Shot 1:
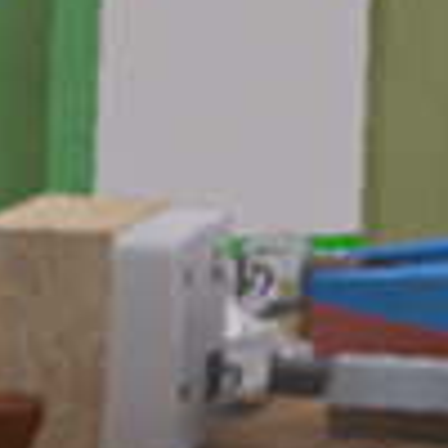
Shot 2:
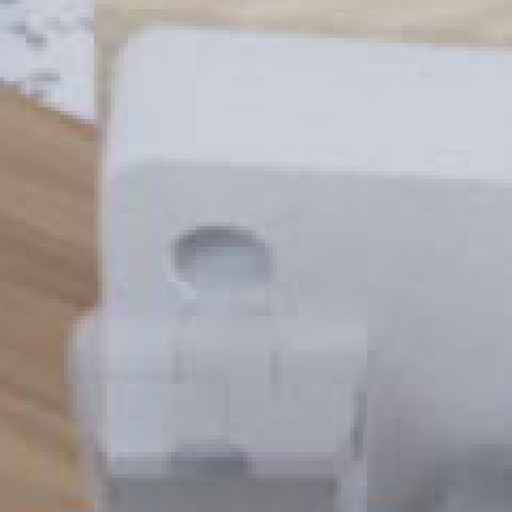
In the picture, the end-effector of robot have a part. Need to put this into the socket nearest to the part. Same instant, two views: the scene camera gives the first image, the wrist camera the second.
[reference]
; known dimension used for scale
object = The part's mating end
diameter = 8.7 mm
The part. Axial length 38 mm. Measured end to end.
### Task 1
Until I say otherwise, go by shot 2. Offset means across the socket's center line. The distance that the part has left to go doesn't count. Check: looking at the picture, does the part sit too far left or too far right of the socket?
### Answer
Too far right
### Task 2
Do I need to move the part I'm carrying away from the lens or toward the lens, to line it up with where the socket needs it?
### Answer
I need to move it away from the lens.
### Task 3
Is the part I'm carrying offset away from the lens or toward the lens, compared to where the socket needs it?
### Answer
It's offset toward the lens.
